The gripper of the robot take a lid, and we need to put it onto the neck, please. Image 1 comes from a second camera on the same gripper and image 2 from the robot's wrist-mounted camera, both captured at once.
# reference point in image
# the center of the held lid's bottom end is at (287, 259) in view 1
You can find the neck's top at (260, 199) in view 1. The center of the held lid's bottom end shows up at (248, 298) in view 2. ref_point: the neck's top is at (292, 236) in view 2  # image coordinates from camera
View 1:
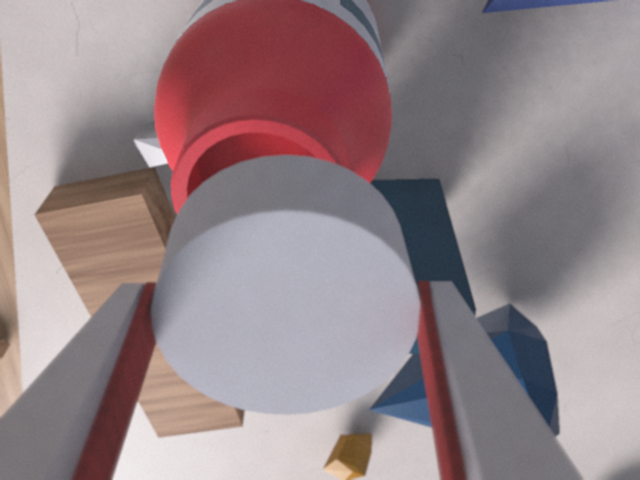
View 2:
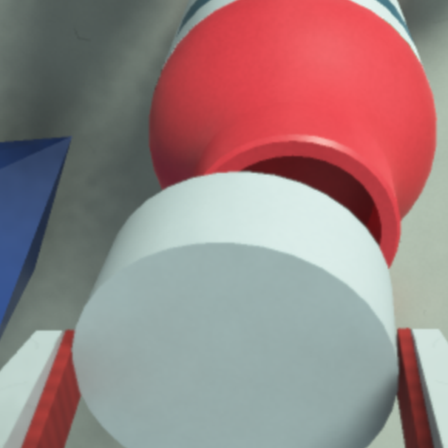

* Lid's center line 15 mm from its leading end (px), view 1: (287, 317)
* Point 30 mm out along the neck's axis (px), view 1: (242, 299)
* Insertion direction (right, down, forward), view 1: [0.01, -0.57, 0.82]
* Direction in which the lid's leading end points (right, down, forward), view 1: [-0.04, -0.56, 0.83]
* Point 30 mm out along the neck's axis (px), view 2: (292, 360)
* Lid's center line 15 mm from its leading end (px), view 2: (235, 371)
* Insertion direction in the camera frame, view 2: [0.01, -0.57, 0.82]
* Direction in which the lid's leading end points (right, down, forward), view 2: [0.07, -0.57, 0.81]
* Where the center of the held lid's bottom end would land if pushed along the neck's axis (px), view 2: (253, 231)
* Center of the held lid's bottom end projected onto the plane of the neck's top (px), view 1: (292, 203)
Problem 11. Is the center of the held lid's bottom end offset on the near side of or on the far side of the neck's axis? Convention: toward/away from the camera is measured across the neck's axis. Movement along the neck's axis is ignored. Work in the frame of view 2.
Near side
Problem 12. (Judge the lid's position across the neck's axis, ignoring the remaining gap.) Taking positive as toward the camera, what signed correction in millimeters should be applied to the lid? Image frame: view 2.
-0.7 mm
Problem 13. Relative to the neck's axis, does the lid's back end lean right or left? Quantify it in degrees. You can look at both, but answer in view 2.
Left, 3 degrees
